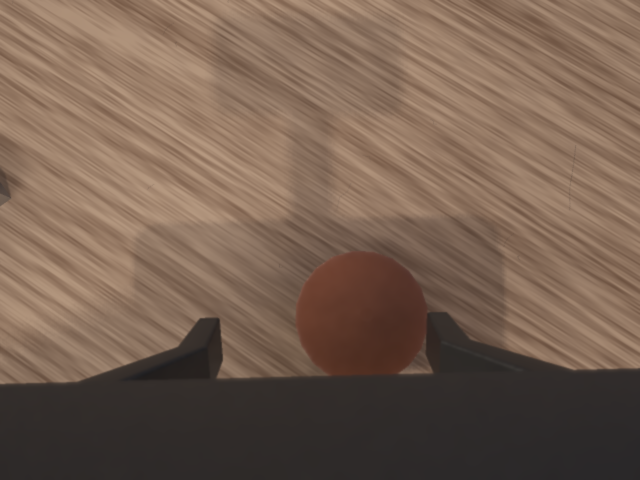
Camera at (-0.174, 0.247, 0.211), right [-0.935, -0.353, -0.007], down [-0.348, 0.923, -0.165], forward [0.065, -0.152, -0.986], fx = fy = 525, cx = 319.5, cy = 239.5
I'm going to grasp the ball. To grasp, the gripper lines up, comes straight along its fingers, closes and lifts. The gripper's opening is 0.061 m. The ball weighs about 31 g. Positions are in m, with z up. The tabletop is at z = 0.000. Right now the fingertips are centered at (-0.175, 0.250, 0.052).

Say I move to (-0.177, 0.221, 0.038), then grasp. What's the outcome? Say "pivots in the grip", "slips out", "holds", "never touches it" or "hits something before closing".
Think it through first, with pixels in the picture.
Open fingertips: (265, 258) and (449, 253)
Their height above the table: 0.038 m
Way in: clear.
The fingers overlap it by 0.011 m from their tips.
They meet a corner or a slope.
That's too steep for friction to hold.
Answer: slips out

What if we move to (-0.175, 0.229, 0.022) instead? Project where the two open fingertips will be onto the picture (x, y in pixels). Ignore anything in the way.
(259, 283) and (428, 279)

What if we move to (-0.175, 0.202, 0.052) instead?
(279, 195) and (475, 190)
